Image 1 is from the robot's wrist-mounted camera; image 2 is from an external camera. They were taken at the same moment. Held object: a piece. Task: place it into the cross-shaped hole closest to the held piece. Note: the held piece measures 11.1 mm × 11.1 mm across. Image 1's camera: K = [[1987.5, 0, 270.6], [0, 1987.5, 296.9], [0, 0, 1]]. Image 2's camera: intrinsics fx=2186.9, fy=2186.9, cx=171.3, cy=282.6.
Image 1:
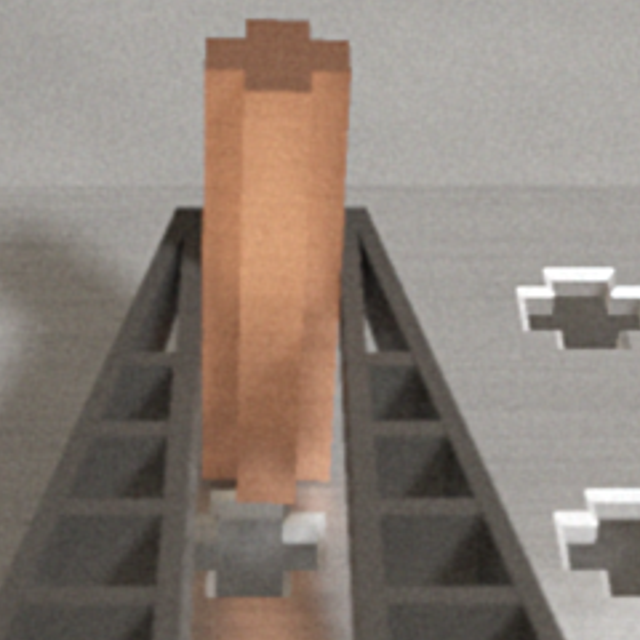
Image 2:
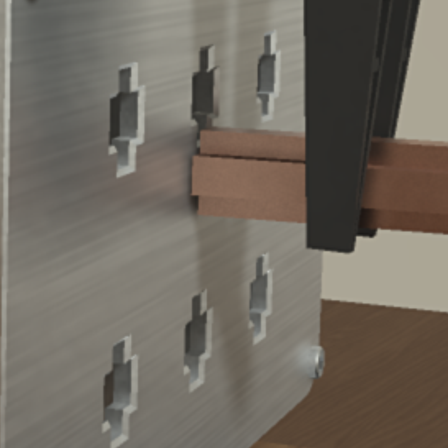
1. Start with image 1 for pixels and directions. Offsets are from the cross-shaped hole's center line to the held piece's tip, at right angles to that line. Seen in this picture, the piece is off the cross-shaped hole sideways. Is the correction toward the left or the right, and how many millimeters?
Toward the left, 1.4 mm
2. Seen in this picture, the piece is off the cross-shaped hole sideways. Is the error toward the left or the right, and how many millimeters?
Toward the right, 1.4 mm
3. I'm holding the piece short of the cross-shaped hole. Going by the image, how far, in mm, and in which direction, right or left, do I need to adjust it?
1.4 mm, left
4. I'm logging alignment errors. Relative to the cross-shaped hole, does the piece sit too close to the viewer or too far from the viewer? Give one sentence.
It sits too far from the viewer.
